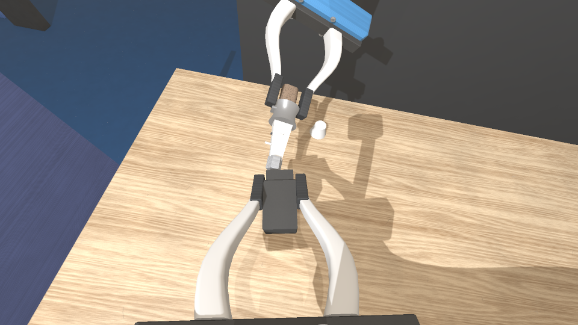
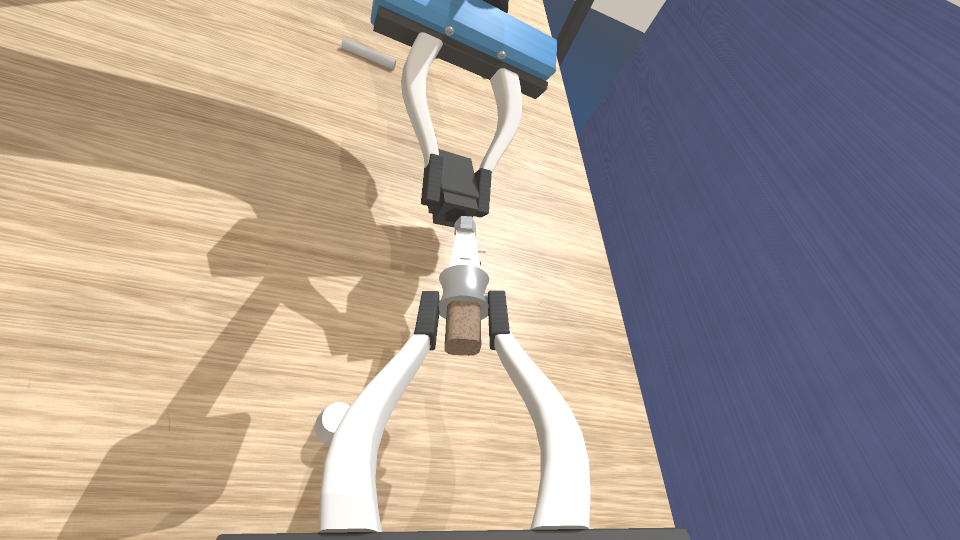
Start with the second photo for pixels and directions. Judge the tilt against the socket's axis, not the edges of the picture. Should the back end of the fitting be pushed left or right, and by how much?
Right, 7°

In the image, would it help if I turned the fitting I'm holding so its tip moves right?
No

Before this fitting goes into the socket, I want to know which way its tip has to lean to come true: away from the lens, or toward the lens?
Toward the lens

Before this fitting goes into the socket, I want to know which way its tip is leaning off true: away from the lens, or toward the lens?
Away from the lens

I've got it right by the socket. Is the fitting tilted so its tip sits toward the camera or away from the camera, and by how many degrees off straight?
Tip away from the camera, 9°

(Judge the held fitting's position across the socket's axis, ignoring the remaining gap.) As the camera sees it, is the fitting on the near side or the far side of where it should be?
the far side

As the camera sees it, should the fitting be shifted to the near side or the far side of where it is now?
the near side

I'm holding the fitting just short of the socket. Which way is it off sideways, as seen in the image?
Right.

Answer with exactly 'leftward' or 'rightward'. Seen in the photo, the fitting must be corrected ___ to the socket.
leftward

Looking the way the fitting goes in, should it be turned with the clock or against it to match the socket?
With it

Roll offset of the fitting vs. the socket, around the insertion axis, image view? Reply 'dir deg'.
ccw 18
